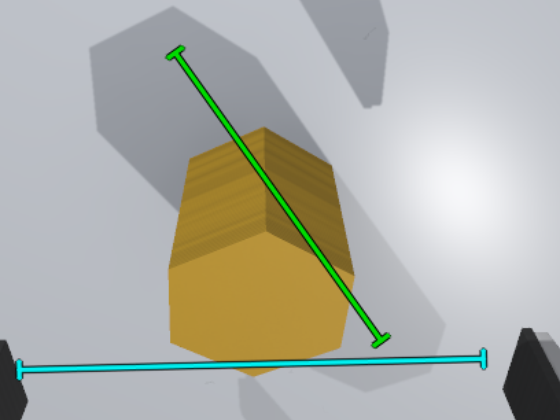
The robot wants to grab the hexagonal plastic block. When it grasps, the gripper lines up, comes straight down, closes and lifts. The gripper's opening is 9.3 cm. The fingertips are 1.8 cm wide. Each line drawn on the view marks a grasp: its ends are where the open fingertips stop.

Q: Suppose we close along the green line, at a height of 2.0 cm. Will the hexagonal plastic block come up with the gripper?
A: Yes.
